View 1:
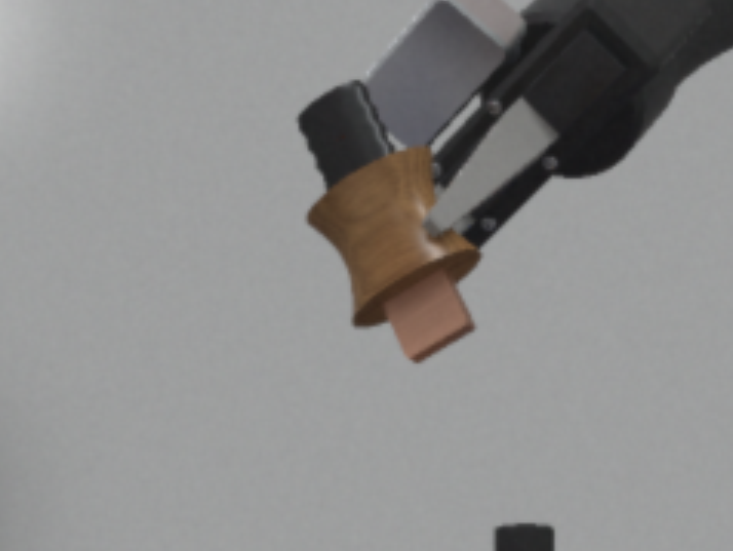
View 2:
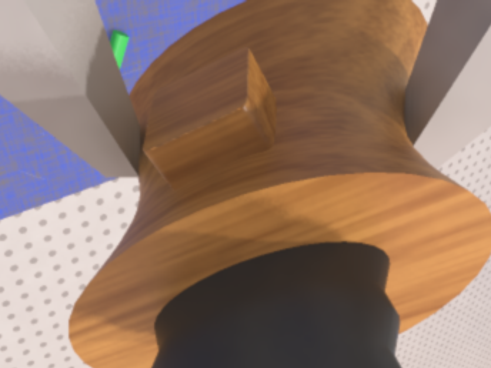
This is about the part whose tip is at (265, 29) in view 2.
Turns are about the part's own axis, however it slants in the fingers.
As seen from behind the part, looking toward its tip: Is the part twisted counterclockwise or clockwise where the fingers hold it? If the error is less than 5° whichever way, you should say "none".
counterclockwise
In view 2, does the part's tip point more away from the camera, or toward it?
away
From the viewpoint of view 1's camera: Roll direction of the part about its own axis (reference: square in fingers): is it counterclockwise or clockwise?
clockwise
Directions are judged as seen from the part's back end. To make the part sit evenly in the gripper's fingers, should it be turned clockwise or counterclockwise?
clockwise
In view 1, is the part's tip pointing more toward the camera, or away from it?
toward
